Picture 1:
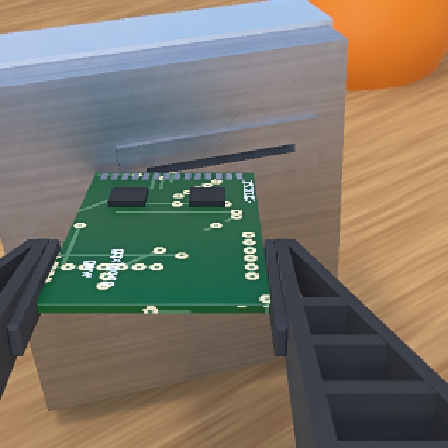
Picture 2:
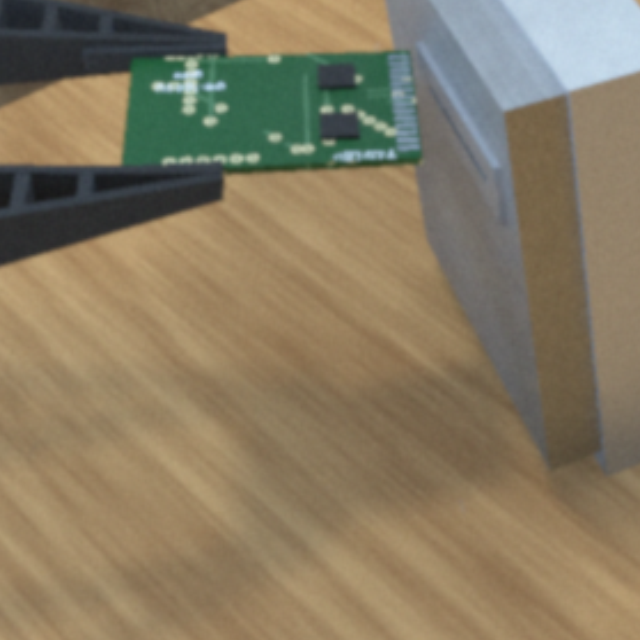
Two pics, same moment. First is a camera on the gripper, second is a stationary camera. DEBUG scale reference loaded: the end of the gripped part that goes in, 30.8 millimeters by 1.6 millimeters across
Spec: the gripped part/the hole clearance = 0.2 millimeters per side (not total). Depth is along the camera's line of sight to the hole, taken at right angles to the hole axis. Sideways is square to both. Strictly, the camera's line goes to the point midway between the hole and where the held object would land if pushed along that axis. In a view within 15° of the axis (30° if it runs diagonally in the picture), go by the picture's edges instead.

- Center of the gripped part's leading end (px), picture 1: (174, 176)
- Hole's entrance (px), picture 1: (222, 159)
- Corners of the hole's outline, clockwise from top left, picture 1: (146, 168), (295, 143), (295, 151), (147, 176)
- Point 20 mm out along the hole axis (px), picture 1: (249, 209)
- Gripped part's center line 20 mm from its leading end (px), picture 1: (167, 220)
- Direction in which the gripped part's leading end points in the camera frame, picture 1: [0.00, -0.40, 0.92]
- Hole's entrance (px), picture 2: (456, 131)
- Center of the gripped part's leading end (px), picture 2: (416, 105)
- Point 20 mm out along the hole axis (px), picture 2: (341, 165)
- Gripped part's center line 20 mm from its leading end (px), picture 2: (297, 110)
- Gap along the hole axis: 3.8 mm
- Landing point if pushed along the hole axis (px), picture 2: (437, 99)
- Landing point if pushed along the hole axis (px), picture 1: (171, 167)

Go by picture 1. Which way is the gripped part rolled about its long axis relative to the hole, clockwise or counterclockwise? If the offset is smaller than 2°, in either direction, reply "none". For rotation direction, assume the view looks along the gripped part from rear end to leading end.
Clockwise

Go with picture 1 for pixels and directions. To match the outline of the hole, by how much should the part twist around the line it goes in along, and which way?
Anticlockwise, 4.3°.

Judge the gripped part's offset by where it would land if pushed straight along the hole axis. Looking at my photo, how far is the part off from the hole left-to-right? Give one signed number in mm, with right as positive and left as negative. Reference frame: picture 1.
-10.0 mm

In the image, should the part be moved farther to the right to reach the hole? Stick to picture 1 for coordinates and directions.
Yes

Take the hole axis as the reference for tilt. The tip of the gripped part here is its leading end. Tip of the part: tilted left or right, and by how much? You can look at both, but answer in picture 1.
Right by 10.2°

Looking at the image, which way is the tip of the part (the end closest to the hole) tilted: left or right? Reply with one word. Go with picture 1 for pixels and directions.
right

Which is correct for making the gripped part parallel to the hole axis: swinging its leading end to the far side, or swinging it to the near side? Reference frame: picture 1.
Near side

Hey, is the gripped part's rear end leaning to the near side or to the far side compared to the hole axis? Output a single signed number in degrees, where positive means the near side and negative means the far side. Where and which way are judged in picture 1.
11.3
